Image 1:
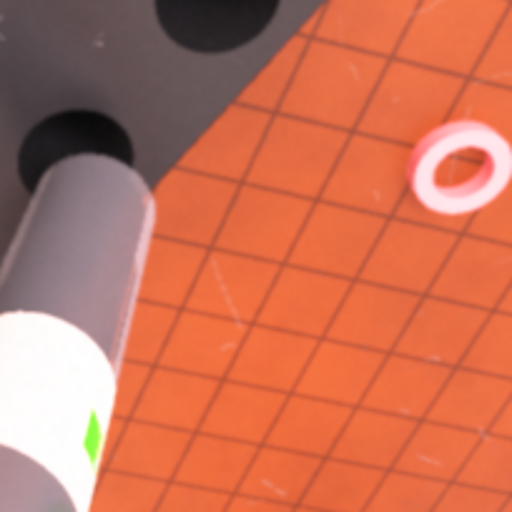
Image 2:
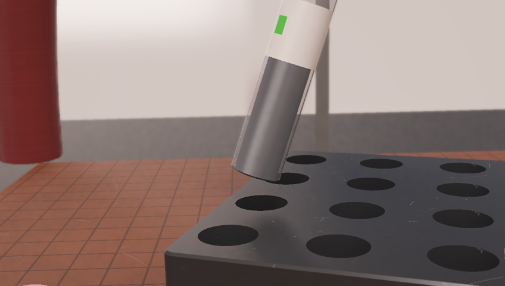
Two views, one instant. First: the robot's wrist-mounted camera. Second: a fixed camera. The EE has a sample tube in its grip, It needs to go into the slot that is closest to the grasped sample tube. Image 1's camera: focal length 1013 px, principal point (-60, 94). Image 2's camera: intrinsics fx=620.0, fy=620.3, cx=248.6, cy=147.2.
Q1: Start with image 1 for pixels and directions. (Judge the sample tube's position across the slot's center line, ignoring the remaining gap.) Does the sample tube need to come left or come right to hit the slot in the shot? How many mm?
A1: Left, 1.6 mm
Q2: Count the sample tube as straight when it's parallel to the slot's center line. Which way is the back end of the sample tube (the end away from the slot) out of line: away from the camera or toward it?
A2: Toward it
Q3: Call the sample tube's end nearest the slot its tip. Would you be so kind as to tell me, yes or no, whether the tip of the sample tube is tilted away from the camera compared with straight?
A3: Yes
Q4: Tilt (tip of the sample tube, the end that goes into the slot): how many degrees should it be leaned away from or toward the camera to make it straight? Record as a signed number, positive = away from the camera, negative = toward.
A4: -8°
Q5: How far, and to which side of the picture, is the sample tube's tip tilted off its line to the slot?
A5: 17° to the right
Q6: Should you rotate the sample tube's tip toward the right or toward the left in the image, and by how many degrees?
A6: Toward the left, 17°
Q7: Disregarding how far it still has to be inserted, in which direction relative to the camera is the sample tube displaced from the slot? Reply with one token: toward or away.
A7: away
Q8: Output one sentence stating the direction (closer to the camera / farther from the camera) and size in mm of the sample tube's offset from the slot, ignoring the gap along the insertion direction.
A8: The sample tube is 2.9 mm farther from the camera.
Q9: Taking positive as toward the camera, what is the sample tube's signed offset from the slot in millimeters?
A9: -2.9 mm
